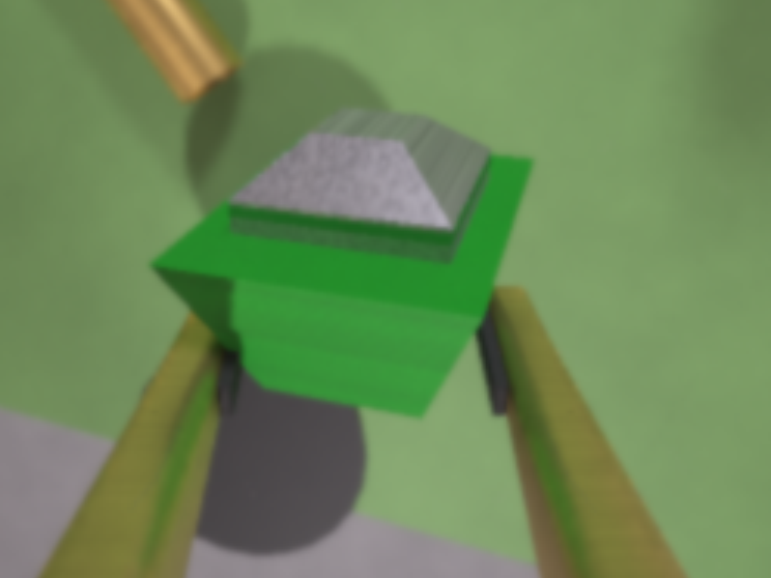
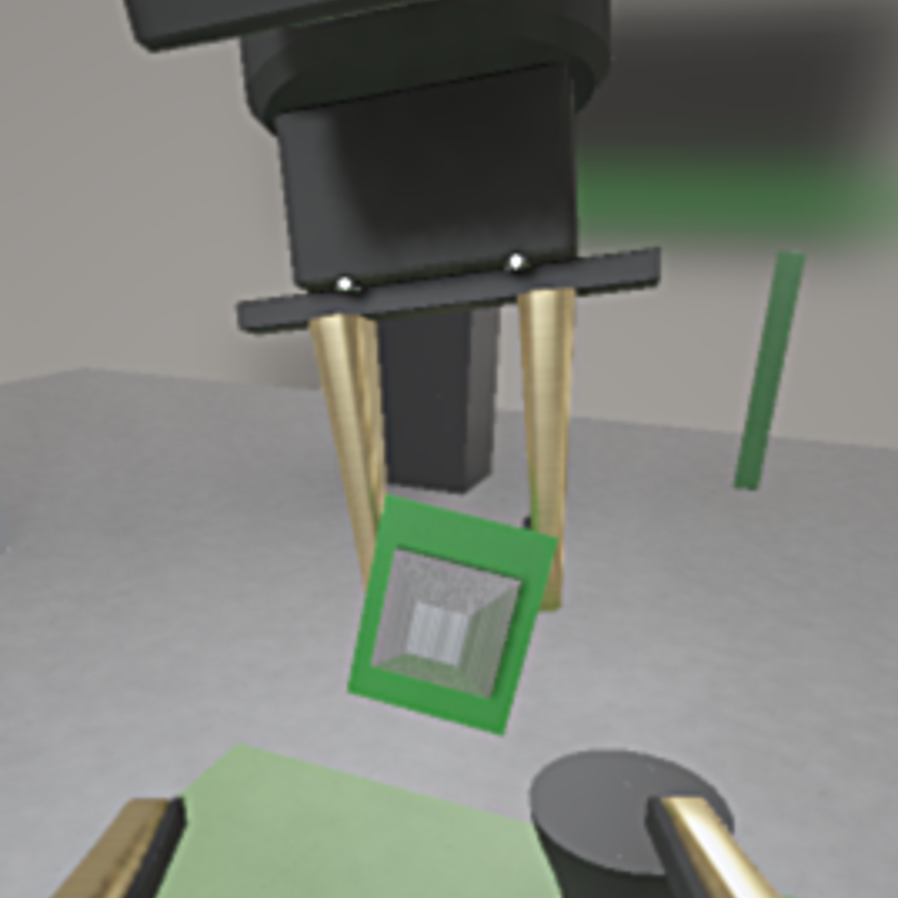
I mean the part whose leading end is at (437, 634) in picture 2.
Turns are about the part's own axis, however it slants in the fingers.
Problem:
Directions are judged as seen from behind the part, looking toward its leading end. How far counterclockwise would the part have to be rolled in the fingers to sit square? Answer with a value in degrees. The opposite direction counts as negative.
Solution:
-18
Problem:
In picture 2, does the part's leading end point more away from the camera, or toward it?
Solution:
Toward
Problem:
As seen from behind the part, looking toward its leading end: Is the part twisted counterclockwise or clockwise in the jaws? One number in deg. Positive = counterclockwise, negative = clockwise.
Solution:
+18
